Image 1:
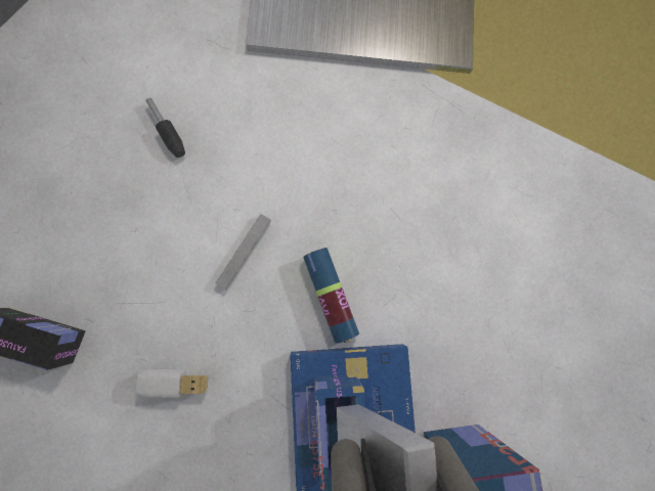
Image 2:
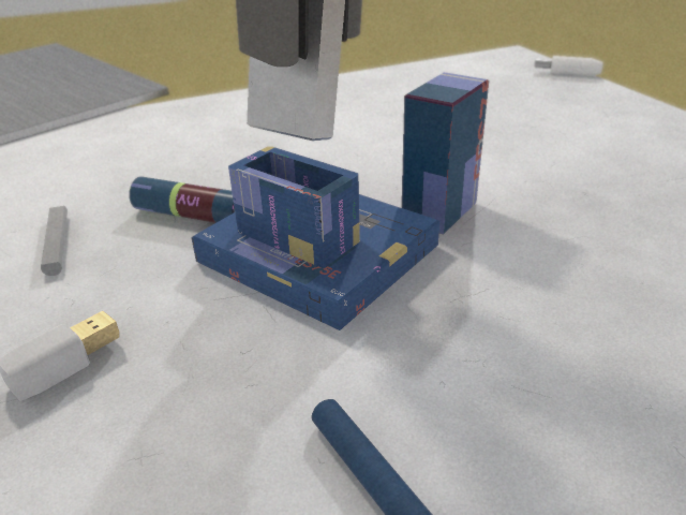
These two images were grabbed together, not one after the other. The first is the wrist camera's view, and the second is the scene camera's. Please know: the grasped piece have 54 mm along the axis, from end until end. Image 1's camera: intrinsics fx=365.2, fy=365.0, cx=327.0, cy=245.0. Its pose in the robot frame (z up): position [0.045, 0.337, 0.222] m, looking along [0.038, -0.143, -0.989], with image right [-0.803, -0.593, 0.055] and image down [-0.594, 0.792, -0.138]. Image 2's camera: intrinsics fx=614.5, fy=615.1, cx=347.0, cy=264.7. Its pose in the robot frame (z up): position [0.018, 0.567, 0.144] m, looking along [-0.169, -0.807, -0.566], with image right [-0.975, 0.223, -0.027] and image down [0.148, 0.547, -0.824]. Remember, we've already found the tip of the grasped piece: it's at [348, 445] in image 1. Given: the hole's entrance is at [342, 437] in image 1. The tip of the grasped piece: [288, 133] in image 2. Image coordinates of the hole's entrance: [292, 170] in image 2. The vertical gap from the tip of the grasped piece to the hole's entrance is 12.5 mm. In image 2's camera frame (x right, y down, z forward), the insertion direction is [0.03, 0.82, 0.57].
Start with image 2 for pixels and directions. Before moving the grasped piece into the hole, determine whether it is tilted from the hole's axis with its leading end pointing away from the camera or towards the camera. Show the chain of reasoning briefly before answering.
If it were straight, the grasped piece would be seen about 68° from end-on
It's seen about 82° from end-on
Its rear end leans 82 - 68 = 14° away from the camera, so its leading end points towards the camera
=> towards

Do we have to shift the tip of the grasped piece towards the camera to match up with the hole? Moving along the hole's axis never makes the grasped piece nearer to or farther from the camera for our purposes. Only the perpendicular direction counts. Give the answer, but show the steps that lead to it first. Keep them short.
Image 2: leading end at [288, 133], hole at [292, 170]
Image 1: leading end at [348, 445], hole at [342, 437]
Let g be the gap along the axis, d the offset away from image 2's camera, and s the offset to the right in image 2
s ≈ -0.1 mm
In image 2 it looks 12.2 mm out along the axis: 0.9 g + 0.43 d = 12.2
In image 1 it looks 1.7 mm across the axis (right is positive): 0.84 d + 0.54 s = 1.7
Solving: g = 12.6 mm, d = 2.1 mm
=> yes

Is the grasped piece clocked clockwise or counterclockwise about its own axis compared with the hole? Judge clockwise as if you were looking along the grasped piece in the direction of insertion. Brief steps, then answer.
Across its leading end, its midline runs from [259, 126] to [320, 140]
Matched to the hole, that would run from [258, 126] to [321, 140]
So it's rolled about 2° clockwise
=> clockwise

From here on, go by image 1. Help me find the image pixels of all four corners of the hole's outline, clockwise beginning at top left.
[324, 398], [355, 395], [360, 477], [329, 480]

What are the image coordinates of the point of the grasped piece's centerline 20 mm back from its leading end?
[370, 462]

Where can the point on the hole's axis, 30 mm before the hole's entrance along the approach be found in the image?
[350, 469]

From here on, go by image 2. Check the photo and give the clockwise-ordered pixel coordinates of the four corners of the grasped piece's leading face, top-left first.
[250, 126], [267, 125], [328, 139], [312, 141]

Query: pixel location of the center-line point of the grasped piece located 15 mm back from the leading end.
[291, 86]

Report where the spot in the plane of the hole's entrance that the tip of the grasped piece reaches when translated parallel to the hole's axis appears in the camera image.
[291, 167]

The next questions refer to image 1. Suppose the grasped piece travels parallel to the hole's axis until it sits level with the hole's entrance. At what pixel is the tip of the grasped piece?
[345, 433]
